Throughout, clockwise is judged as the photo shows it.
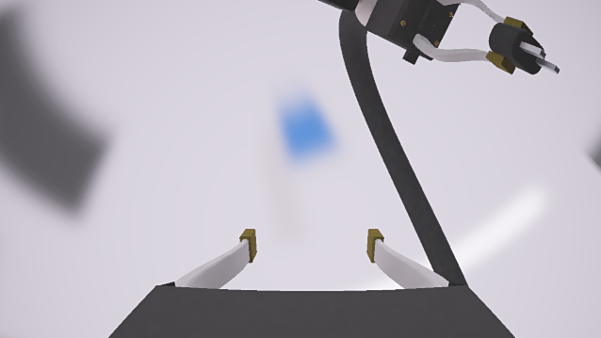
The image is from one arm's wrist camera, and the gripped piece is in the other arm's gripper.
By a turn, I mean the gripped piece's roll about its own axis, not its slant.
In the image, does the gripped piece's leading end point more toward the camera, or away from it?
toward
